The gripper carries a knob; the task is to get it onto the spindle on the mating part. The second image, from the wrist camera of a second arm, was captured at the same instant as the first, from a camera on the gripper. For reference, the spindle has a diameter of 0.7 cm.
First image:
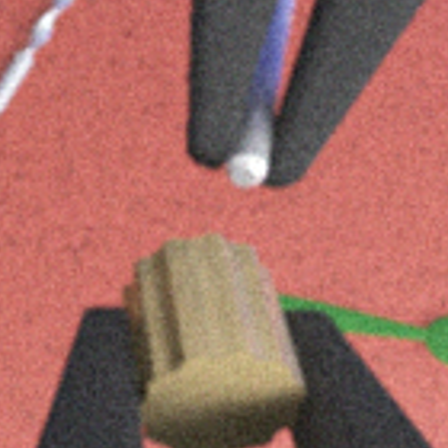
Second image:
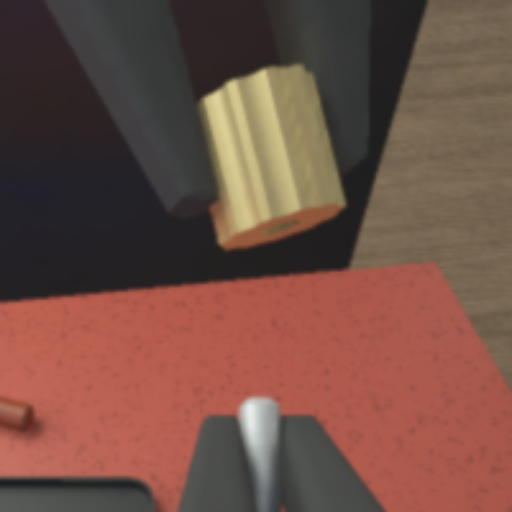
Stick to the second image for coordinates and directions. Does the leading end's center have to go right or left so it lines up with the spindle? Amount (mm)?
left, 4.6 mm
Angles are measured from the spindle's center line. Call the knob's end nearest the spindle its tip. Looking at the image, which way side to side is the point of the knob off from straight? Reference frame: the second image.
Right
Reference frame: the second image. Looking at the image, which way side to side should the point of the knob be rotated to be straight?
Left
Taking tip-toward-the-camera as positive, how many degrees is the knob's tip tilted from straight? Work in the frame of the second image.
-12 degrees
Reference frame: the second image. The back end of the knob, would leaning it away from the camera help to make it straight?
Yes
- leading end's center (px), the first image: (195, 290)
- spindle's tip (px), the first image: (244, 176)
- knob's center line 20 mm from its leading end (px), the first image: (216, 391)
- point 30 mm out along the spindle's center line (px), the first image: (219, 302)
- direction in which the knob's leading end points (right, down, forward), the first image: [-0.01, -0.71, 0.71]
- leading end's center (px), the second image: (281, 227)
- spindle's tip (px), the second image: (259, 399)
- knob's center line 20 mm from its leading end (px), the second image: (253, 116)
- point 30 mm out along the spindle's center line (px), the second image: (255, 235)
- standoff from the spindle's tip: 30.7 mm
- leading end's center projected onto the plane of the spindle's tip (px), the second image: (285, 398)
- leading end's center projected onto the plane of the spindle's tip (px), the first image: (223, 161)
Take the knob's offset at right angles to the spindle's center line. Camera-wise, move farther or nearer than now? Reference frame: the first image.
Farther
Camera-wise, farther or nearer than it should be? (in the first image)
Nearer
